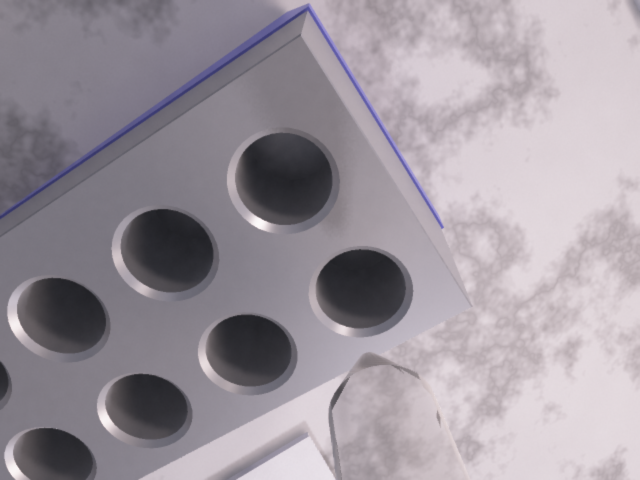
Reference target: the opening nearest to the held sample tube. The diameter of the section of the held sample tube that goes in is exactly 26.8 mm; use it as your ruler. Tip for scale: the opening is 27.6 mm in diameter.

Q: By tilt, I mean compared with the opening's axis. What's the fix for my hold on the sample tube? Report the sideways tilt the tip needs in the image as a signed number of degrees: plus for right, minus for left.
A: 5°

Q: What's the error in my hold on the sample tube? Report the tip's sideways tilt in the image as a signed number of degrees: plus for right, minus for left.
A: -5°

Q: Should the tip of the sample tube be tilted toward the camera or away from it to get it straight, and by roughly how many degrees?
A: Toward the camera, 5°

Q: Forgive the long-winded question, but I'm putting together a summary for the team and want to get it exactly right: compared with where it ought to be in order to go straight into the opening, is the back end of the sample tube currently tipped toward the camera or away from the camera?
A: Toward

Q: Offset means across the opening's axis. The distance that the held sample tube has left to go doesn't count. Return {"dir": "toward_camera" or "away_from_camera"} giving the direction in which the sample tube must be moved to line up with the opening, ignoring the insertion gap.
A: {"dir": "toward_camera"}
